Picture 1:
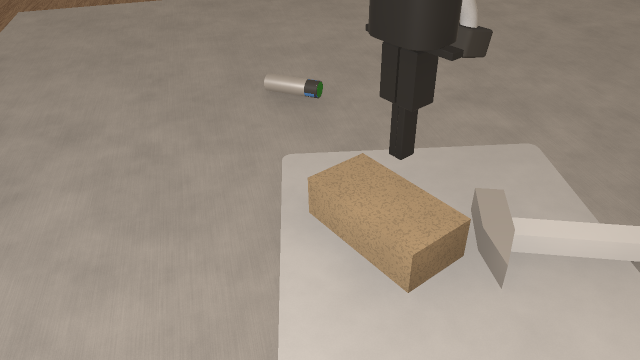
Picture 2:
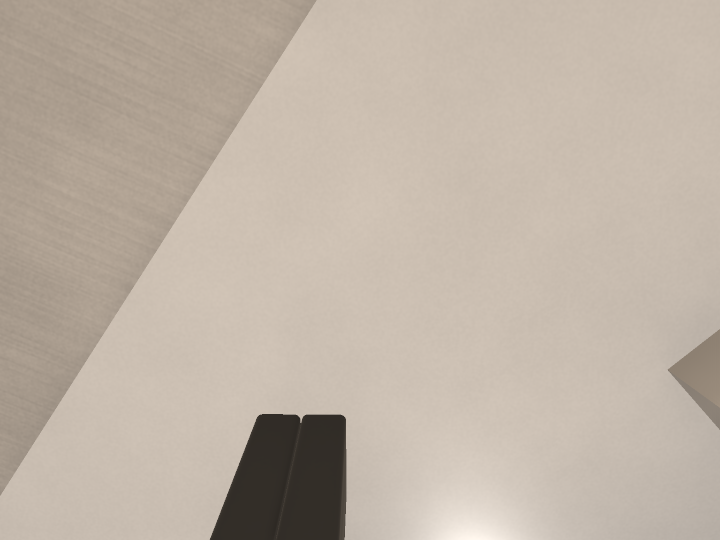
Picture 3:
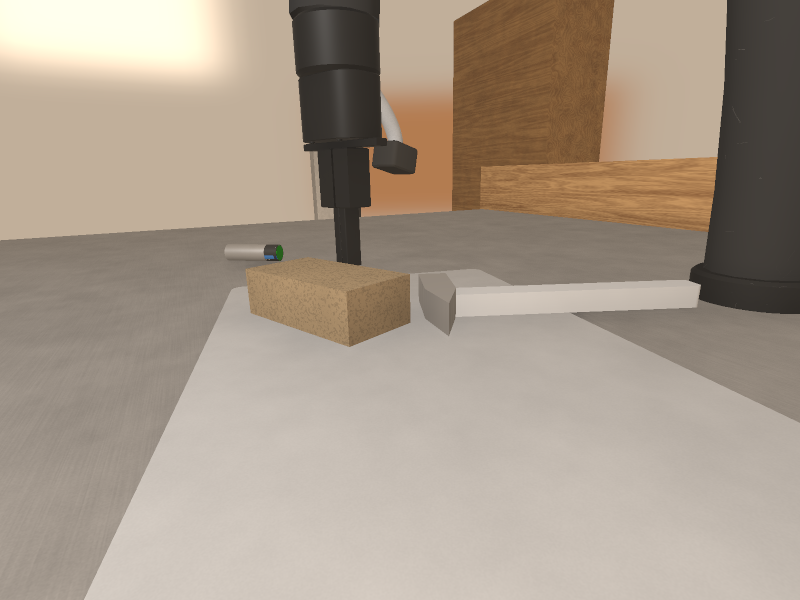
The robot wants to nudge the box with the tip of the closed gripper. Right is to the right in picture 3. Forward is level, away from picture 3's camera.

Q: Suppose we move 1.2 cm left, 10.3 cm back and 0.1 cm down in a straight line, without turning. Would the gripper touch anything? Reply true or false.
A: true
